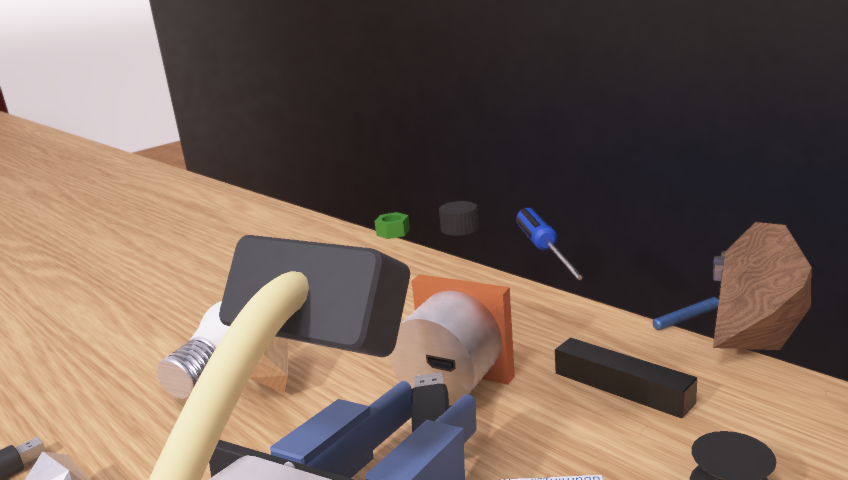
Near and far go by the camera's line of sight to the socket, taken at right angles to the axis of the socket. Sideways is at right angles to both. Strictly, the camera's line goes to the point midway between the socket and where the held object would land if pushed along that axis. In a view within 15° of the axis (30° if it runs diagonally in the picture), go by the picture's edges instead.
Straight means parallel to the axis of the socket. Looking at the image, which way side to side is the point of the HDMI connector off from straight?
Left
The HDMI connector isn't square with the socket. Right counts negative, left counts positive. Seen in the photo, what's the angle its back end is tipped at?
-33.8°
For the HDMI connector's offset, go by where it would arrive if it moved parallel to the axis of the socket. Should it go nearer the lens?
Yes
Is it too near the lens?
No
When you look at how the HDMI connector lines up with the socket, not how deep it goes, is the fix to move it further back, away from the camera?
No
